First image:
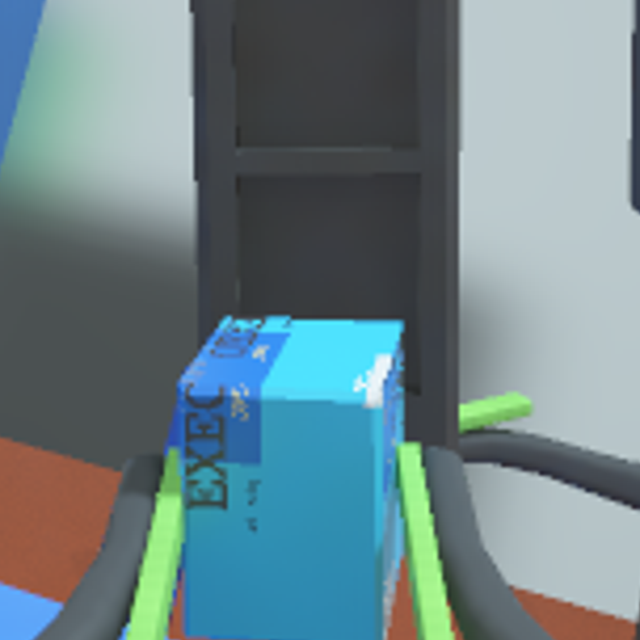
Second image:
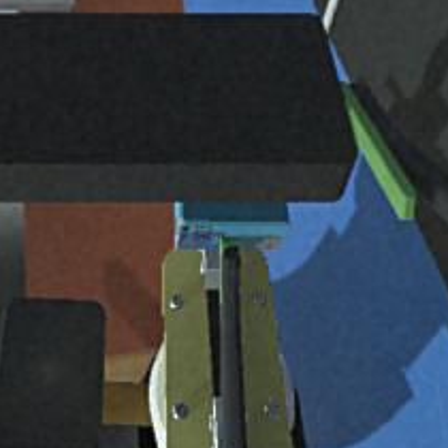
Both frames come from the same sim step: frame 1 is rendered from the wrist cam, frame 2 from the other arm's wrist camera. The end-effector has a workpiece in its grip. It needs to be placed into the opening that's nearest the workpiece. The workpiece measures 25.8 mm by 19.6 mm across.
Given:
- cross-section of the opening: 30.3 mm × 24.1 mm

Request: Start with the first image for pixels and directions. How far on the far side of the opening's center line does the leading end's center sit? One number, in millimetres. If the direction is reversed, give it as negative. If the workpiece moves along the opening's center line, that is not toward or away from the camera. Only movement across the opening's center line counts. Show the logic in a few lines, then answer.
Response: The first image: leading end at [316, 428], opening at [329, 286]
The second image: leading end at [231, 180], opening at [202, 125]
Let g be the gap along the axis, d the offset away from the first image's camera, and s the offset to the right in the first image
s ≈ -2.2 mm
In the first image it looks 15.6 mm out along the axis: 0.29 g + 0.96 d + 0.02 s = 15.6
In the second image it looks 11.6 mm out along the axis: 0.54 g - 0.11 d + 0.84 s = 11.6
Solving: g = 26.6 mm, d = 8.3 mm
=> 8.3

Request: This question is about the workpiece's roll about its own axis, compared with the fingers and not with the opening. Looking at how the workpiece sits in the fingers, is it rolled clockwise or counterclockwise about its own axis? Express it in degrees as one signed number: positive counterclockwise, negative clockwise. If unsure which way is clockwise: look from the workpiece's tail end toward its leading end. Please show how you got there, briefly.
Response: Across its leading end, its midline runs from [237, 425] to [396, 432]
Square in the fingers, that would run from [237, 425] to [396, 432]
So it's rolled about 0°
=> 0

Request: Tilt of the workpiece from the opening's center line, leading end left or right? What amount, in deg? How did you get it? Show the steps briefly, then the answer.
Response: Leading end at [316, 428]
20 mm back along its center line: [283, 510]
If it were straight, that would be at [317, 511]
The difference has a component of 33.3 px left
At about 10.35 px/mm, that's 33.3 / 10.35 = 3.2 mm
Its tail end leans asin(3.2 / 20) = 9° that way, so its leading end points right
=> 9° right

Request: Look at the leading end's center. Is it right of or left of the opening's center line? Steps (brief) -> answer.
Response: Leading end at [316, 428], opening at [329, 286]
Gap along the axis ≈ 26.9 mm
Pushed straight in, it lands at [314, 348]
Its miss has a component of 16.9 px left
Scale that way ≈ 7.53 px/mm
Offset = 16.9 / 7.53 = 2.2 mm
=> left
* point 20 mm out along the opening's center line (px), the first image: [332, 336]
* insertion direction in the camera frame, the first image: [-0.02, -0.13, 0.99]
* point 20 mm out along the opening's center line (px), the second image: [198, 174]
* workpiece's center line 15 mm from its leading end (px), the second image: [225, 201]
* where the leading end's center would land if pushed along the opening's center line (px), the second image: [241, 117]
